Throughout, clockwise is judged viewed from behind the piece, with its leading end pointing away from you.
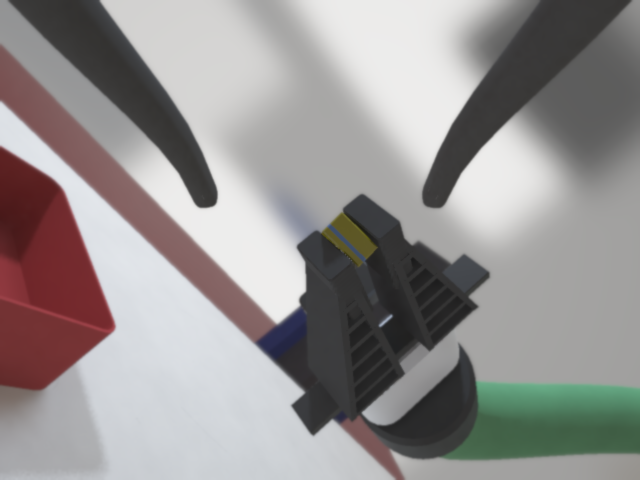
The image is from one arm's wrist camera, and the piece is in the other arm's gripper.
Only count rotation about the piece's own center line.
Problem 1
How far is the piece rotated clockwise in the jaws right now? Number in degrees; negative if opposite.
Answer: 6

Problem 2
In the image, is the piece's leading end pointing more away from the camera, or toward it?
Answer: toward
